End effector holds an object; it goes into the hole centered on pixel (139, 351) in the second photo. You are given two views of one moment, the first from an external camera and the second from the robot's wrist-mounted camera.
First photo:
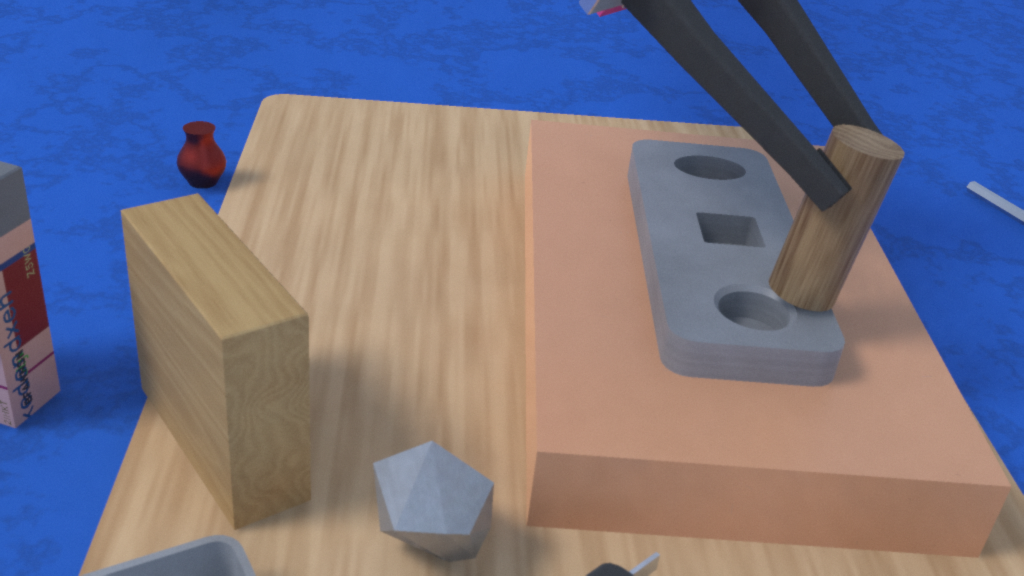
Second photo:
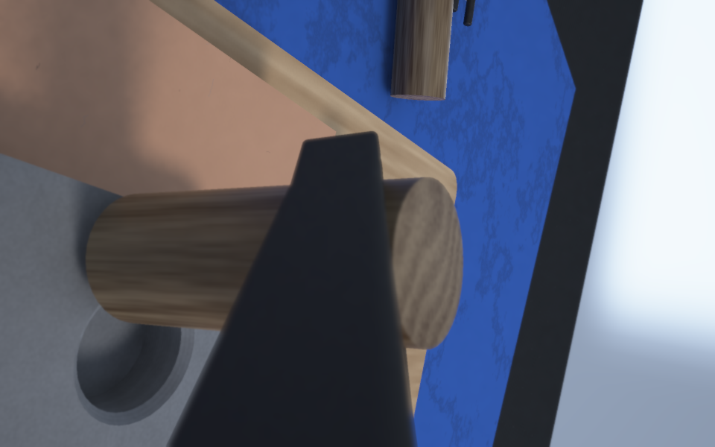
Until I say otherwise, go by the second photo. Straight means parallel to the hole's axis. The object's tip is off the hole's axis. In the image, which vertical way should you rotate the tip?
Up

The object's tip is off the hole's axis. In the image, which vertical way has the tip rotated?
Down

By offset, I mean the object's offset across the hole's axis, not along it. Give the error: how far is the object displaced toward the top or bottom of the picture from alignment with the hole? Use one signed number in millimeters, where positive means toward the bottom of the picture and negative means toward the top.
-17.4 mm

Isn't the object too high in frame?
Yes

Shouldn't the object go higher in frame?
No

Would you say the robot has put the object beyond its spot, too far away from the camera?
No
